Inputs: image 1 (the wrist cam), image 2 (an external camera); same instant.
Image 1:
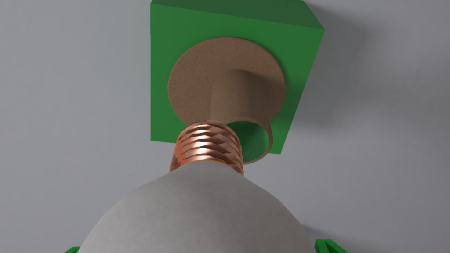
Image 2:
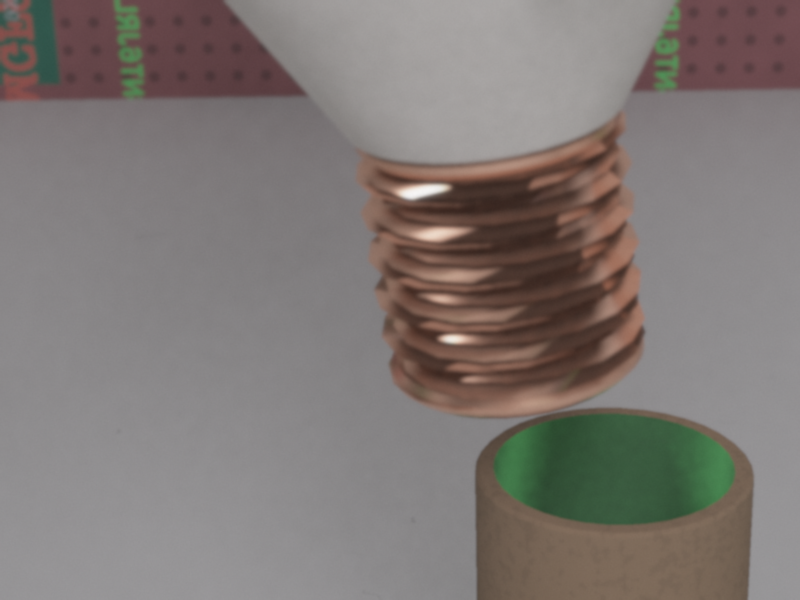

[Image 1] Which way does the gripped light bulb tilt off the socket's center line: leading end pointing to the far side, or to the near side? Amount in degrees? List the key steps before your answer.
Leading end at (208, 146)
30 mm back along its center line: (205, 202)
If it were straight, that would be at (205, 210)
The difference has a component of 7.4 px to the near side
At about 2.01 px/mm, that's 7.4 / 2.01 = 3.7 mm
Its tail end leans asin(3.7 / 30) = 7° that way, so its leading end points to the far side
=> 7° to the far side

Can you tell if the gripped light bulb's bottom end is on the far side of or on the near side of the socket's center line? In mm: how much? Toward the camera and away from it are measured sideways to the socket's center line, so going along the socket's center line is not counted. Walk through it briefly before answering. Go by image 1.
Image 1: leading end at (208, 146), socket at (241, 142)
Image 2: leading end at (518, 360), socket at (613, 466)
Let g be the gap along the axis, d the offset away from image 1's camera, and s the offset to the right in image 1
s ≈ -14.2 mm
In image 1 it looks 0.6 mm out along the axis: 0.66 g + 0.75 d + 0.05 s = 0.6
In image 2 it looks -9.5 mm across the axis (right is positive): 0.9 d - 0.44 s = -9.5
Solving: g = 21.9 mm, d = -17.5 mm
=> 17.5 mm to the near side

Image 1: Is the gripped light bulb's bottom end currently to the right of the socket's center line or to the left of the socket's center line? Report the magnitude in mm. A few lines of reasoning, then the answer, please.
Leading end at (208, 146), socket at (241, 142)
Gap along the axis ≈ 22.1 mm
Pushed straight in, it lands at (210, 114)
Its miss has a component of 30.4 px left
Scale that way ≈ 2.13 px/mm
Offset = 30.4 / 2.13 = 14.3 mm
=> 14.3 mm left
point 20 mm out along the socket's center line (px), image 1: (243, 173)
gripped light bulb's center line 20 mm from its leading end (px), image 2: (493, 171)
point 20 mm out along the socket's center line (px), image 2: (616, 301)
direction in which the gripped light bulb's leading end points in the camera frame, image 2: [0.14, 0.90, 0.41]
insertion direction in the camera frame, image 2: [0.03, 0.92, 0.38]
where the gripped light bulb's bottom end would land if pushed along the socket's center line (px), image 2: (518, 555)

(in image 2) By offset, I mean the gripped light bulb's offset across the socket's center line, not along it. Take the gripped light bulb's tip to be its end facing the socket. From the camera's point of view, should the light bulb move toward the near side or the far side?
Toward the far side.

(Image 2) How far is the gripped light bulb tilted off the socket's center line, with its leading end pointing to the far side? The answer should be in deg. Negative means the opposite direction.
3

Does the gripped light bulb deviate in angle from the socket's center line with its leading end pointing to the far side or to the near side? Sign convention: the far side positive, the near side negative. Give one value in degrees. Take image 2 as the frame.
3
